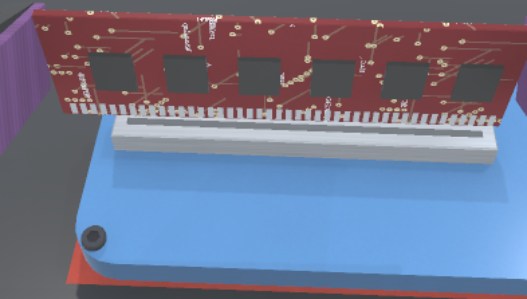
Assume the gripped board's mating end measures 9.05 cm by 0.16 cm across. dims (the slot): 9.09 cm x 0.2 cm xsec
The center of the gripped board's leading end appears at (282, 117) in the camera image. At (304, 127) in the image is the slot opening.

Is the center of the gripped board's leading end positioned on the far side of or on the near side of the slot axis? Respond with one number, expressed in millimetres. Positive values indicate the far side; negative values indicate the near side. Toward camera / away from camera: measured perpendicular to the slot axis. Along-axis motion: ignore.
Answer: -17.8
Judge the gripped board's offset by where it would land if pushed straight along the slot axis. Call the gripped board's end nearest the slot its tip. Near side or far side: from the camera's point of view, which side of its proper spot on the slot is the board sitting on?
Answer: Near side
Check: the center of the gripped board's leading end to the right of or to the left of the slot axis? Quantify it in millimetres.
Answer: left, 5.2 mm
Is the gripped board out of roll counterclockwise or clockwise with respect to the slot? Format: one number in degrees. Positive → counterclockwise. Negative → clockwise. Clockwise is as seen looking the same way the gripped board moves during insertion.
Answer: +0.9
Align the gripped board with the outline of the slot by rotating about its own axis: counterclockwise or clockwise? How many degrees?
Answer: clockwise, 0.9°
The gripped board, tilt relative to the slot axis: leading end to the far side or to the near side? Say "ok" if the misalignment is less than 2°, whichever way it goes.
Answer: ok
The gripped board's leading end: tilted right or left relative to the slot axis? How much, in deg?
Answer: left, 0.6°
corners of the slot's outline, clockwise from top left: (134, 117), (474, 130), (476, 137), (133, 124)
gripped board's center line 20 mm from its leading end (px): (284, 57)
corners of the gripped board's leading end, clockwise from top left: (76, 107), (486, 120), (488, 126), (74, 114)
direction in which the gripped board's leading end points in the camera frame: [-0.03, 0.71, 0.71]
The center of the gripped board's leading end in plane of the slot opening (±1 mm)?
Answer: no
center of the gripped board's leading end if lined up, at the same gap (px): (309, 52)
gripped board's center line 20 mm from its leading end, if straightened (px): (283, 56)
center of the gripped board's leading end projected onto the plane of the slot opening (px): (280, 190)
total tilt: 0.6°
